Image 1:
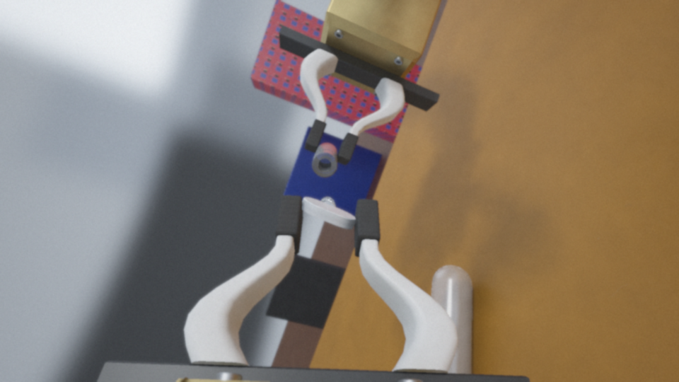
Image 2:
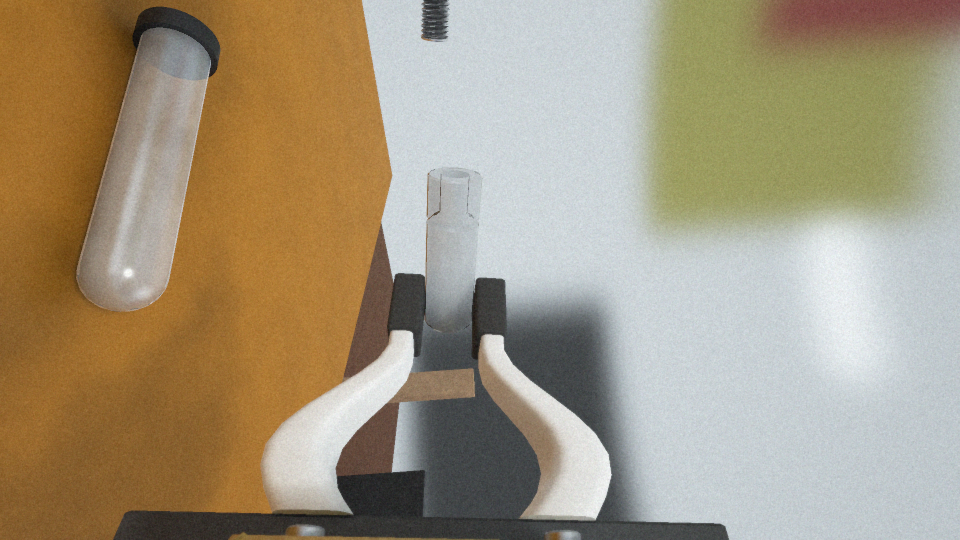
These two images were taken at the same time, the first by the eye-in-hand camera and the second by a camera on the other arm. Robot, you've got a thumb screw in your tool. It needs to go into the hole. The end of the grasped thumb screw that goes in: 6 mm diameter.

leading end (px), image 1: (327, 204)
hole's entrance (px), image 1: (324, 165)
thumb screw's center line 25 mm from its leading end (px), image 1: (329, 216)
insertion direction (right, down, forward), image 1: [-0.01, -0.26, 0.97]
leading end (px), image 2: (434, 39)
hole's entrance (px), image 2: (455, 174)
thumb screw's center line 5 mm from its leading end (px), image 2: (435, 12)
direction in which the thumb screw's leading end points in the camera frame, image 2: [-0.08, 0.81, 0.58]
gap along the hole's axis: 26 mm
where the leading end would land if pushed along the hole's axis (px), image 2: (431, 161)
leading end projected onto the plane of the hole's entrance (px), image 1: (328, 187)
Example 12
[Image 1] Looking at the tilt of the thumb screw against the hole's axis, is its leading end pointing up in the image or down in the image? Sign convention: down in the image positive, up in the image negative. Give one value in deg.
8
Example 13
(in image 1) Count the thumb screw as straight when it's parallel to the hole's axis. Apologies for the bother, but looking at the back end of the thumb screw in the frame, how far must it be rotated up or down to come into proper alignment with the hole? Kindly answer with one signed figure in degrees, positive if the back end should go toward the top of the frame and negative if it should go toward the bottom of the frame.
-8°
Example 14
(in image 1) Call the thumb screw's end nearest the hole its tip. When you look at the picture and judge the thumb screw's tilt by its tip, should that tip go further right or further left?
The tip should go further right.
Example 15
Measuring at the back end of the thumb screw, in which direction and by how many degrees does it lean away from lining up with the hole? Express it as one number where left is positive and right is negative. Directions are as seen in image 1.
-3°
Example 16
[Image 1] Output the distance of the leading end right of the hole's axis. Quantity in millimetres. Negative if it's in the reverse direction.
2
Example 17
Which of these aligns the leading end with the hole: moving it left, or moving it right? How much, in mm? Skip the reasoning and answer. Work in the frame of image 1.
left, 2 mm
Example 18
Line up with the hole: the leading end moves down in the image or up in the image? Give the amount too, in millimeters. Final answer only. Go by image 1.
up, 11 mm
